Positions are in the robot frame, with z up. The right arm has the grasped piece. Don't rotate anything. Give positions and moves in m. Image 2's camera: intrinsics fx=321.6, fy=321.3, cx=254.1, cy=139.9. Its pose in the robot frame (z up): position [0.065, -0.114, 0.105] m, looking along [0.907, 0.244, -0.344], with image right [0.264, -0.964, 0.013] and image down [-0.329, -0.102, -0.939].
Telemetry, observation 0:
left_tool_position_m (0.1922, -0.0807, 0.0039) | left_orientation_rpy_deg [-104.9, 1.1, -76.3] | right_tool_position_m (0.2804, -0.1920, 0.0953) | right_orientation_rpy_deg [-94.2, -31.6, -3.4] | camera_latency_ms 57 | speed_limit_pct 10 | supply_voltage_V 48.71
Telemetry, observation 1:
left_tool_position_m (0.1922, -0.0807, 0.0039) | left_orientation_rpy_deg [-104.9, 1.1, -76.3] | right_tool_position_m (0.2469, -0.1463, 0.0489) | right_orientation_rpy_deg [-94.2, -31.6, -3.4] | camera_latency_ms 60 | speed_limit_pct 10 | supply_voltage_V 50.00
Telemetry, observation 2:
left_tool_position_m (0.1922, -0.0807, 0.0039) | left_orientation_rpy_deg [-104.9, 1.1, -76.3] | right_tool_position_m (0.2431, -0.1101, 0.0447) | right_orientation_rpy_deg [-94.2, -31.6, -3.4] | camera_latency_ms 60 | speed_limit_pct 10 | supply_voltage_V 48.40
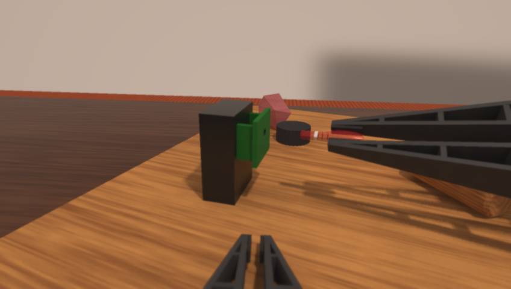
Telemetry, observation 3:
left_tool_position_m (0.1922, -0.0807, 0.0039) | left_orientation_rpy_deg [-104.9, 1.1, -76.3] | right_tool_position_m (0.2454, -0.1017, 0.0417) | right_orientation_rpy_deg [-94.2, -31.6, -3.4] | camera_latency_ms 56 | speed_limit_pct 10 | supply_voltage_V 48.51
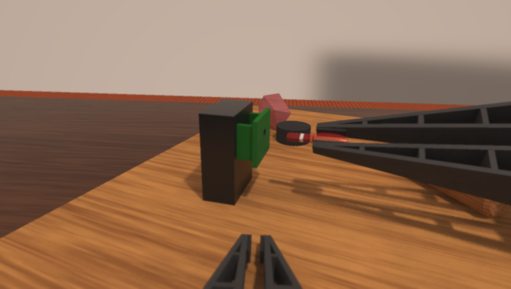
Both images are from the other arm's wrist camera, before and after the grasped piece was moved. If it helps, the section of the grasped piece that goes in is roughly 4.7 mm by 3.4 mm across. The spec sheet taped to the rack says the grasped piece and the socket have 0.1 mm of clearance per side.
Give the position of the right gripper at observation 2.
(0.2431, -0.1101, 0.0447)
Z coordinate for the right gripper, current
0.0417
